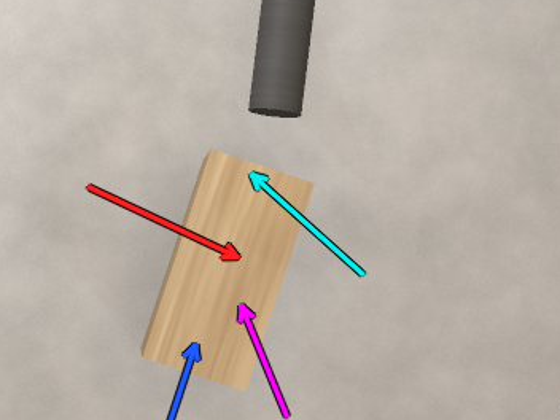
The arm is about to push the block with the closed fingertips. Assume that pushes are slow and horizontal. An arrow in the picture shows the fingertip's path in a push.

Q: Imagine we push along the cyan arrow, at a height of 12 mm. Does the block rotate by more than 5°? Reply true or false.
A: true
